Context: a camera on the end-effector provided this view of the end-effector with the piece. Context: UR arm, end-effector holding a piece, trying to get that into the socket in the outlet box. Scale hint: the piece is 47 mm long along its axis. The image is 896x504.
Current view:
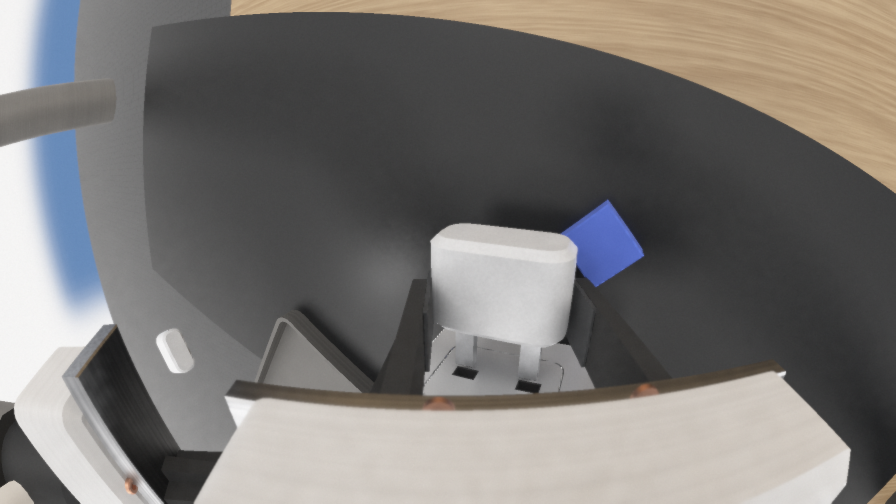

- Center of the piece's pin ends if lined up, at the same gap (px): [496, 375]
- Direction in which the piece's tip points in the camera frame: [0.00, 0.95, 0.31]
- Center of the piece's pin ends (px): [496, 370]
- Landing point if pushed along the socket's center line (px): [496, 374]
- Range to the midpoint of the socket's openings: 12.9 cm
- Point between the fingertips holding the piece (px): [498, 297]
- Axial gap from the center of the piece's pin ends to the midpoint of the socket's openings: 0.18 cm
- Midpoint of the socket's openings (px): [496, 380]
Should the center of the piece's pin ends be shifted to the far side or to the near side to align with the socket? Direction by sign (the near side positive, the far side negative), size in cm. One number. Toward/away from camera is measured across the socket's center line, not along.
0.32
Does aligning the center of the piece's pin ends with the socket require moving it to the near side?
Yes
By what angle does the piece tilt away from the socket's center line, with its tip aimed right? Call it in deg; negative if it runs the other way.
0
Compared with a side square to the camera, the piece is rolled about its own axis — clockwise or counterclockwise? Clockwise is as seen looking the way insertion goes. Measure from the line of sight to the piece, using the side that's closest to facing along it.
Clockwise
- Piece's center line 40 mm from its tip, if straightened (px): [503, 259]
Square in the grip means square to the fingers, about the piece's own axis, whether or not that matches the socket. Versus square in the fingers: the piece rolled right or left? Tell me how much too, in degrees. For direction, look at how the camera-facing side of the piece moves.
Left, 23°
